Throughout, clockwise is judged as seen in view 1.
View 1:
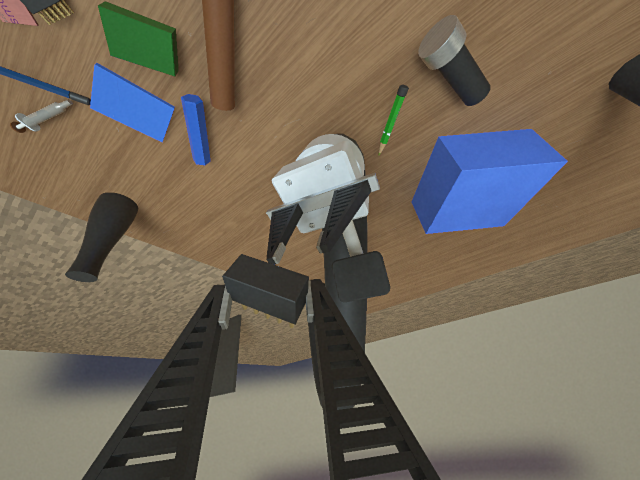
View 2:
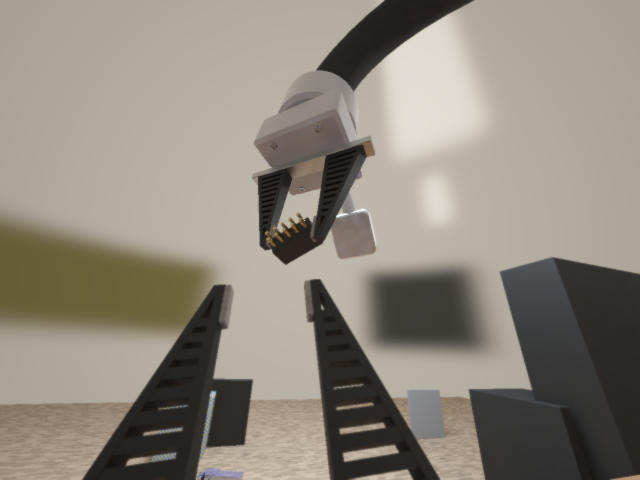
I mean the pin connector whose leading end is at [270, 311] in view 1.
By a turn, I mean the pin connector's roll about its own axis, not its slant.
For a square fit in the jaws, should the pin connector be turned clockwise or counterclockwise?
counterclockwise

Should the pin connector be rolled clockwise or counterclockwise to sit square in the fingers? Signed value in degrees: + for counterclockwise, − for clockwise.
27
